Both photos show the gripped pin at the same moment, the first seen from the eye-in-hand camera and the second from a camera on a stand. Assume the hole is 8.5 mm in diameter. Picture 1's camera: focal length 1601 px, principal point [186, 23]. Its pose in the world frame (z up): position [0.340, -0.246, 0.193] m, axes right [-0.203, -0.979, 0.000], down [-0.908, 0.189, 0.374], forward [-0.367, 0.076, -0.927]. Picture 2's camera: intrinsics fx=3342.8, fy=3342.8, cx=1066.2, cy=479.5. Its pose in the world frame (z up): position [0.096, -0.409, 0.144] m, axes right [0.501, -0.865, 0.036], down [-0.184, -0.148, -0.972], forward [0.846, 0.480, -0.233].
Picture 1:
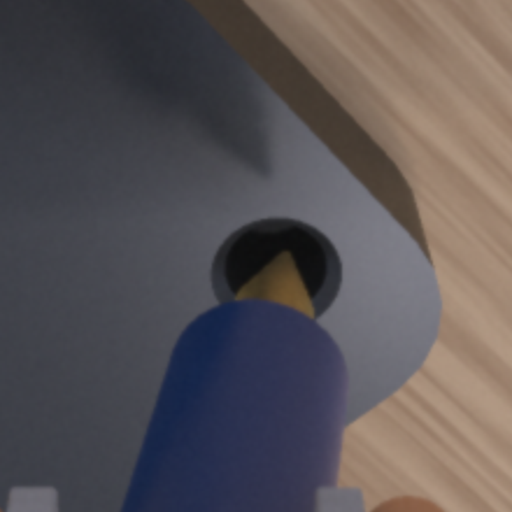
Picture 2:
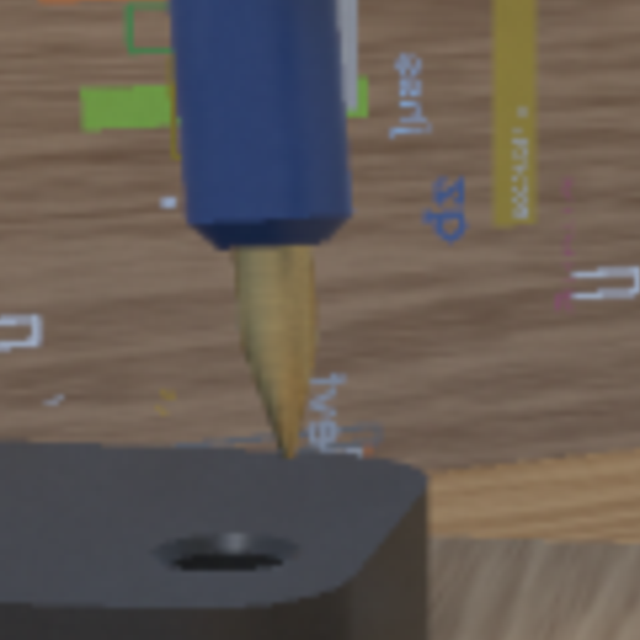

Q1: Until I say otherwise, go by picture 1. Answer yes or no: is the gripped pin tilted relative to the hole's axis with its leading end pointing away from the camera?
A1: Yes
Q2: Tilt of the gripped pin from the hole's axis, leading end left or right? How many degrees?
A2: Right, 9°
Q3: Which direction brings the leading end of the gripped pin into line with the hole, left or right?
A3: Left
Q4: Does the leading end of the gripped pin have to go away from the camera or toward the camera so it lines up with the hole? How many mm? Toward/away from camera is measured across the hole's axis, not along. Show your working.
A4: Picture 1: leading end at [285, 256], hole at [276, 275]
Picture 2: leading end at [288, 458], hole at [225, 552]
Let g be the gap along the axis, d the offset away from picture 1's camera, and s the offset to the right in picture 1
s ≈ 0.9 mm
In picture 1 it looks -1.4 mm out along the axis: 0.52 g + 0.86 d - 0.01 s = -1.4
In picture 2 it looks 6.9 mm out along the axis: 0.97 g - 0.17 d - 0.19 s = 6.9
Solving: g = 6.3 mm, d = -5.4 mm
=> Away, 5.4 mm
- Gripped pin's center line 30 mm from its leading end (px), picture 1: [233, 491]
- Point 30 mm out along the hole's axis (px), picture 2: [216, 145]
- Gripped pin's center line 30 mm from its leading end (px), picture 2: [257, 50]
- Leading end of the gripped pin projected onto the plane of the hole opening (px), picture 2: [290, 540]
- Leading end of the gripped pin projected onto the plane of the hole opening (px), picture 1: [281, 216]
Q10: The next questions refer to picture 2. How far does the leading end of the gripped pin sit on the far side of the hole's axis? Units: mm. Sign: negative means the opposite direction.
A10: 2.9
